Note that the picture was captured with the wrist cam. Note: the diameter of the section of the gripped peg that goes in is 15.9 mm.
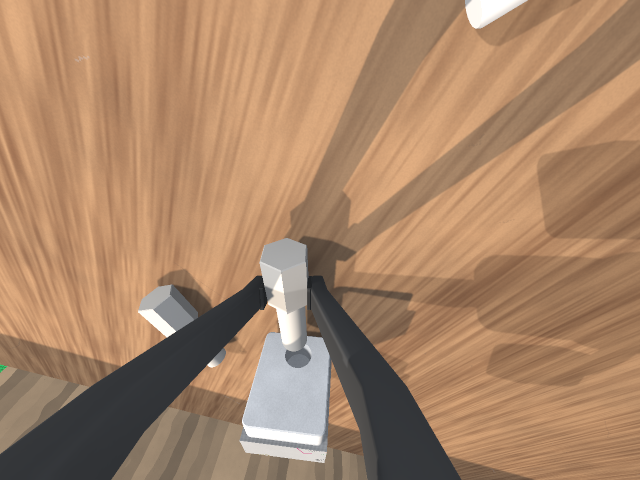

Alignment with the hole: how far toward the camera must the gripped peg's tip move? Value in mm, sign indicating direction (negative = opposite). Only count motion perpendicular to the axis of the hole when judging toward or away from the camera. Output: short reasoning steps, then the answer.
Tip at (294, 339), hole at (298, 354)
Gap along the axis ≈ 12.5 mm
Pushed straight in, it lands at (295, 349)
Its miss has a component of 5.3 px away from the camera
Scale that way ≈ 1.46 px/mm
Offset = 5.3 / 1.46 = 3.6 mm
Answer: +3.6

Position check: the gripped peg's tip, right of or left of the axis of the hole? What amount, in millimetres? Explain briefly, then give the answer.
Tip at (294, 339), hole at (298, 354)
Gap along the axis ≈ 12.5 mm
Pushed straight in, it lands at (295, 349)
Its miss has a component of 3.3 px left
Scale that way ≈ 1.52 px/mm
Offset = 3.3 / 1.52 = 2.2 mm
Answer: left, 2.2 mm

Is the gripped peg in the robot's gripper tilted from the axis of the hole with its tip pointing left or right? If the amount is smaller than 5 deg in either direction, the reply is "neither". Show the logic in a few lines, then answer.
Tip at (294, 339)
50 mm back along its center line: (288, 287)
If it were straight, that would be at (293, 285)
The difference has a component of 4.8 px left
At about 1.97 px/mm, that's 4.8 / 1.97 = 2.4 mm
Its rear end leans asin(2.4 / 50) = 3° that way, so its tip points right
Answer: neither
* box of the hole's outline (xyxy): [285, 342, 311, 368]
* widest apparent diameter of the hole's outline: 27 px
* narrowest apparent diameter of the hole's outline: 25 px
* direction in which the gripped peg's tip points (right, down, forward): [0.00, 0.78, 0.62]
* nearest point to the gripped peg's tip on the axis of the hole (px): (298, 344)
